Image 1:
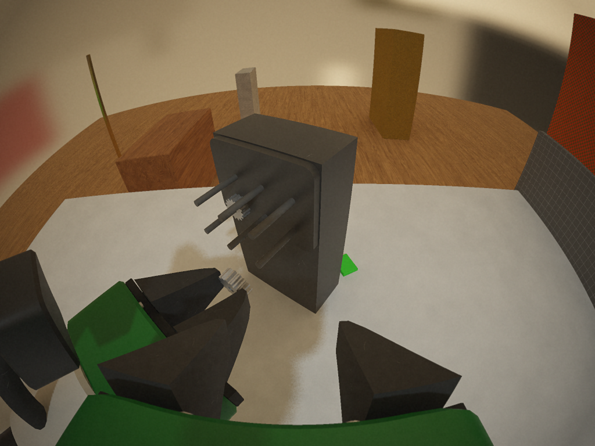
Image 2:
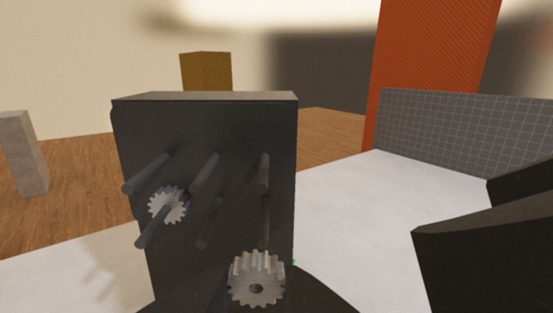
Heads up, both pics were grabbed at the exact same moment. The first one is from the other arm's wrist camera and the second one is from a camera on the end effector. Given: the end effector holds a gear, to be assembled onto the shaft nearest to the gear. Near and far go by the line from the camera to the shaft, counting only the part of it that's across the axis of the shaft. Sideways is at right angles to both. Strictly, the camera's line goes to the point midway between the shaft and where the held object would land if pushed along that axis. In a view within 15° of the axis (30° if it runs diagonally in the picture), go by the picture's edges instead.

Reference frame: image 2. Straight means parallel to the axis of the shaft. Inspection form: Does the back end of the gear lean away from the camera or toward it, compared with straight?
The back end leans 4° away from the camera.
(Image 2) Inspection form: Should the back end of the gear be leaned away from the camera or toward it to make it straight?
The back end should be leaned 4° toward the camera.
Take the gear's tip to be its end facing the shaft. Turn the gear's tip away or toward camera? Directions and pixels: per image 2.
away
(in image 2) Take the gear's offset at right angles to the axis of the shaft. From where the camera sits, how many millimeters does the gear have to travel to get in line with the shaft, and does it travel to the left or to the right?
1.6 mm, to the right
